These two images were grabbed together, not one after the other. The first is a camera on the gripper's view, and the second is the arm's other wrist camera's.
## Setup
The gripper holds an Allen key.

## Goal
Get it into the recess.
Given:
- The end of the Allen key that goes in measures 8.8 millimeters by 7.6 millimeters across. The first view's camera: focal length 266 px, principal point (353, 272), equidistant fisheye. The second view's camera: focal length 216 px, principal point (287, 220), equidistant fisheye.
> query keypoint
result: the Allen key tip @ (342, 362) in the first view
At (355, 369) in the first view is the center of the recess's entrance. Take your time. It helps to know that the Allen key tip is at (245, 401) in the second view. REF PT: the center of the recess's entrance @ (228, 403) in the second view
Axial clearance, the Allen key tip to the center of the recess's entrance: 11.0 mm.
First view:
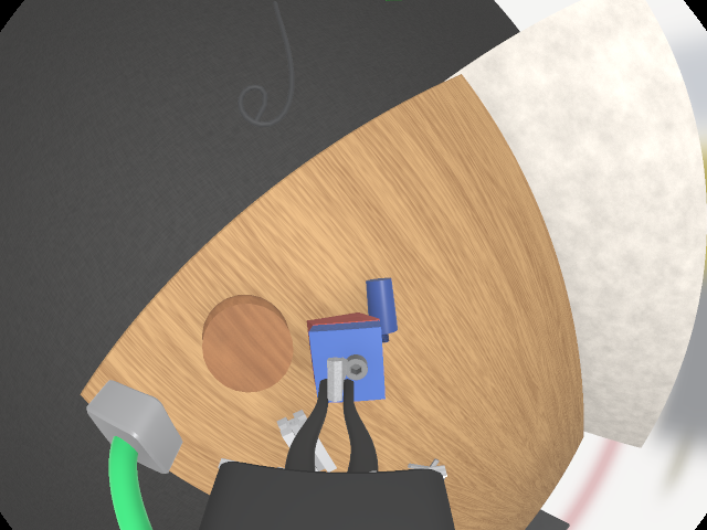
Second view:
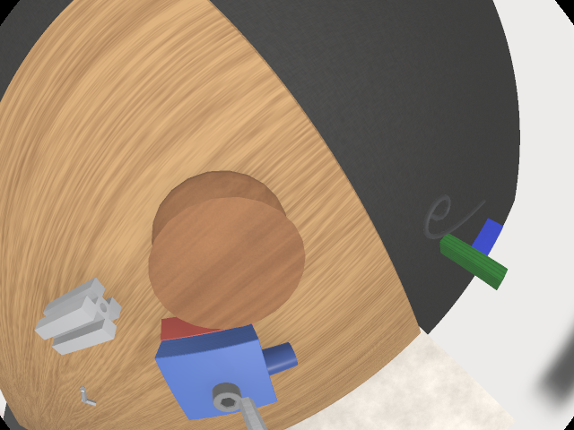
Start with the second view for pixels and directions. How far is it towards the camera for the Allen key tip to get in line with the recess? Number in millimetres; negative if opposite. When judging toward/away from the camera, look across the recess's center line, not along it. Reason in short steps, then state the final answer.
The second view: tip at (245, 401), recess at (228, 403)
The first view: tip at (342, 362), recess at (355, 369)
Let g be the gap along the axis, d the offset away from the second view's camera, and s the offset to the right in the second view
s ≈ 10.1 mm
In the second view it looks 0.1 mm out along the axis: 0.71 g + 0.71 d - 0.03 s = 0.1
In the first view it looks -9.8 mm across the axis (right is positive): 1.0 d + 0.06 s = -9.8
Solving: g = 11.0 mm, d = -10.4 mm
=> -10.4
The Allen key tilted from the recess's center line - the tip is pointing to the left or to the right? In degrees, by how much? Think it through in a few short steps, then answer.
Tip at (245, 401)
20 mm back along its center line: (255, 425)
If it were straight, that would be at (253, 426)
The difference has a component of 2.9 px to the right
At about 2.06 px/mm, that's 2.9 / 2.06 = 1.4 mm
Its back end leans asin(1.4 / 20) = 4° that way, so its tip points to the left
=> 4° left
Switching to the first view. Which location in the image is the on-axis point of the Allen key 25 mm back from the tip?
(339, 373)
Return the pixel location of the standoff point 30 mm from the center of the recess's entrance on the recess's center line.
(355, 387)
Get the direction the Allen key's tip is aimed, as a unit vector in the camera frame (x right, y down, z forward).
[0.03, 0.03, 1.00]
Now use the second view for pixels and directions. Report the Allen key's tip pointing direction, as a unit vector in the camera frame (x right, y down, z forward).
[-0.39, 0.07, 0.92]
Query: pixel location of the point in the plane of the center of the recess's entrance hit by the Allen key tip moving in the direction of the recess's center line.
(242, 389)
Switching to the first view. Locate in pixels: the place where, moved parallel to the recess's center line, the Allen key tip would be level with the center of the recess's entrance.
(343, 357)
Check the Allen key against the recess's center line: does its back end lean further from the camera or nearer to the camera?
Nearer
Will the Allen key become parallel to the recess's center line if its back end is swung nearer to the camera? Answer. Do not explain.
No
